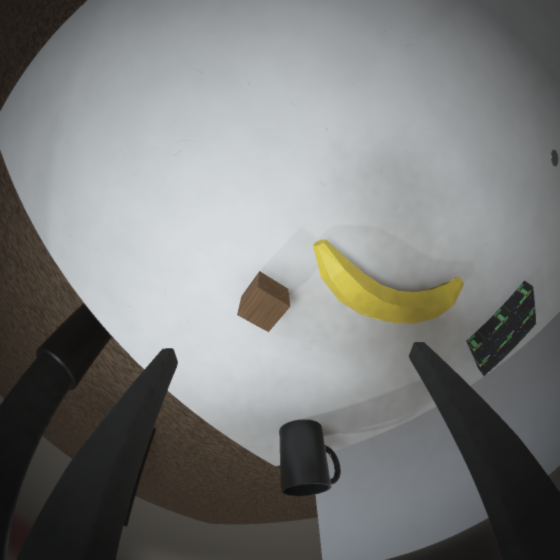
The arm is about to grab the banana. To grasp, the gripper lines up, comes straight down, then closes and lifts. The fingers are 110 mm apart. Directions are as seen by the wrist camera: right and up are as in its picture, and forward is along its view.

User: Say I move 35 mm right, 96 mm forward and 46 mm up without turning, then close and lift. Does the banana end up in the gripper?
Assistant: No.

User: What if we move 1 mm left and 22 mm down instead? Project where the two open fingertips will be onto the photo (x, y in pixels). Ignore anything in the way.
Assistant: (179, 399) and (404, 391)

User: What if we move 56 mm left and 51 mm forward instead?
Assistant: (134, 328) and (290, 332)
